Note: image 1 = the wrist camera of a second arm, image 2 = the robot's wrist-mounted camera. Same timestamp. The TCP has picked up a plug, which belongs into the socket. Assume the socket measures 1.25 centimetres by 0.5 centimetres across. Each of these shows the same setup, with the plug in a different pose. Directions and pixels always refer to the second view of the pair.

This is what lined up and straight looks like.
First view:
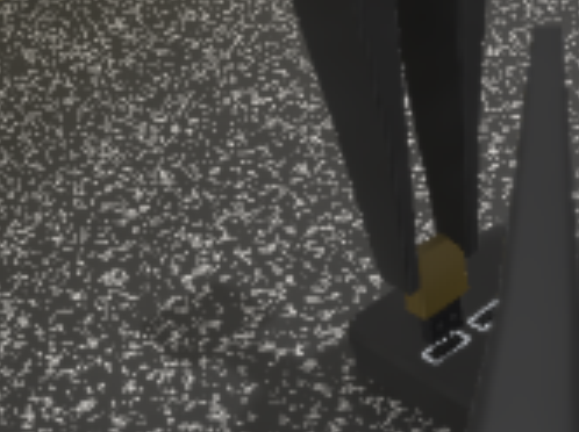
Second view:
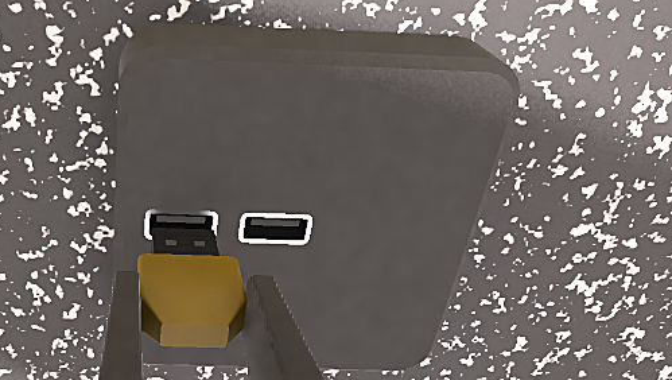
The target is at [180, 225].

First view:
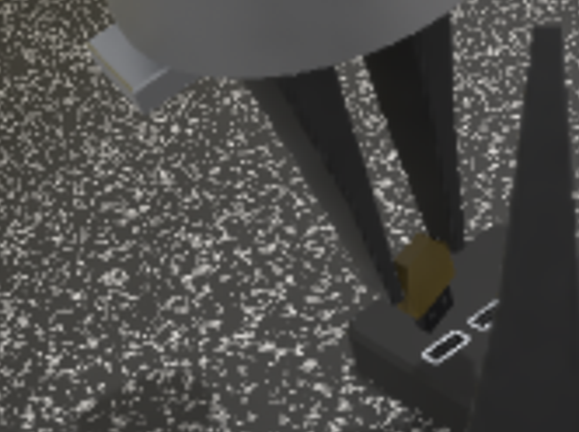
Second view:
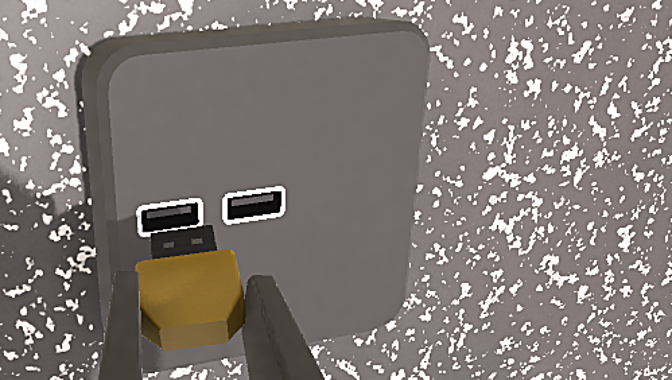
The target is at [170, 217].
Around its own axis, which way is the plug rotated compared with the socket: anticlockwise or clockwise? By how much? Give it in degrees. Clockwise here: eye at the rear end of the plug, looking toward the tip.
7° anticlockwise
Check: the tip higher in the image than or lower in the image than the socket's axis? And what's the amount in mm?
0.1 mm lower
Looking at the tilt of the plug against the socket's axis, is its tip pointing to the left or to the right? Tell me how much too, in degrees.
15° right
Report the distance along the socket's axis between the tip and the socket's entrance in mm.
12.7 mm

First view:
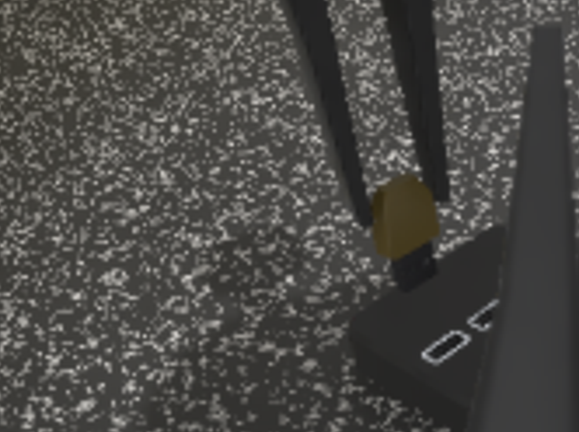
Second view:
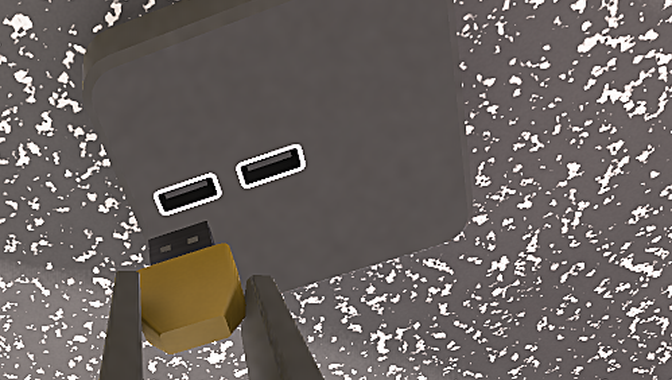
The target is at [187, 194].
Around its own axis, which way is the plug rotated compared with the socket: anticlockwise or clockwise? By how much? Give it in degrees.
1° clockwise
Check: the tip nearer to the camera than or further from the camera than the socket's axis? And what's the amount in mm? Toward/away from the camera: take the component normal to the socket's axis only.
4.6 mm nearer
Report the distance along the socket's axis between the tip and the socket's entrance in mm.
22.5 mm

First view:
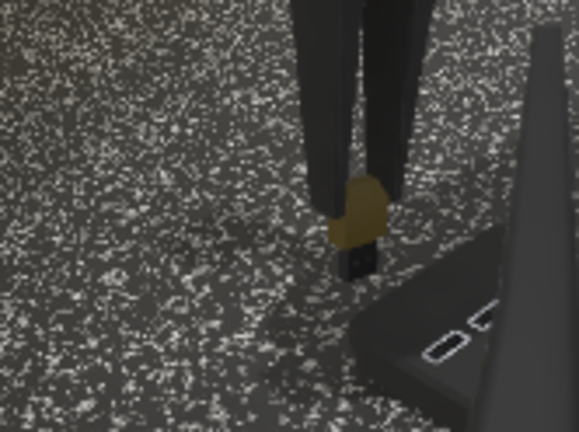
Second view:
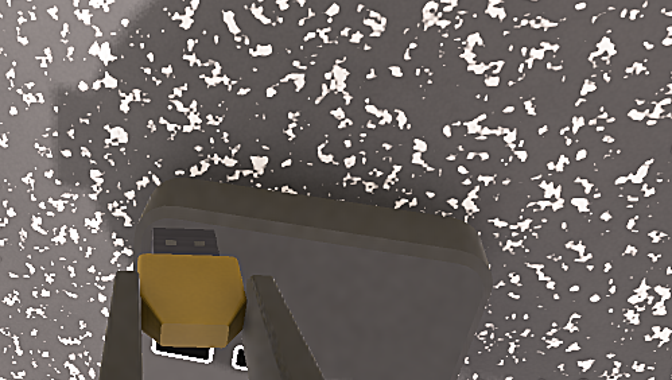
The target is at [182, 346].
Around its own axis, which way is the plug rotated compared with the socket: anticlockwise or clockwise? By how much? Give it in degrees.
1° anticlockwise
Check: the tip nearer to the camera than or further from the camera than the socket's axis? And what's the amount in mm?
34.1 mm nearer
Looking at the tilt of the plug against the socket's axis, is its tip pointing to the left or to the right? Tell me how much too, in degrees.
13° left
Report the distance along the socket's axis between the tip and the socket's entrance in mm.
10.7 mm

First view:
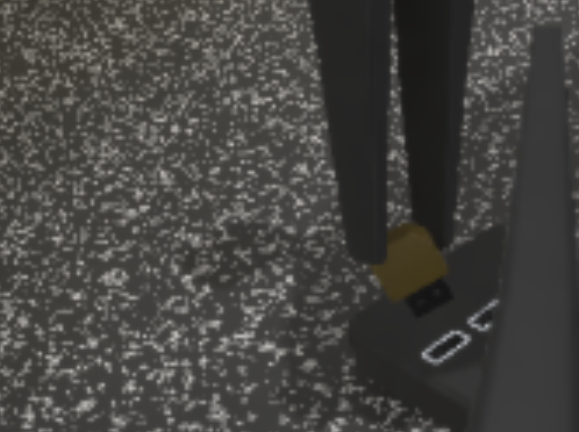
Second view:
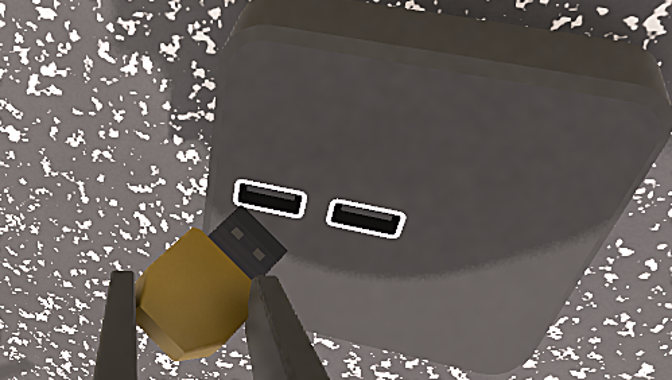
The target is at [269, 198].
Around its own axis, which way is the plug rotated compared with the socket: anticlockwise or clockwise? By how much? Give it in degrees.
26° clockwise
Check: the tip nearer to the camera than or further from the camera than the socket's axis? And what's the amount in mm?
3.1 mm nearer
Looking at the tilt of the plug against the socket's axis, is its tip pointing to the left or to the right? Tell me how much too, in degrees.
20° right
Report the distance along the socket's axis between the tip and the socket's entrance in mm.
14.1 mm
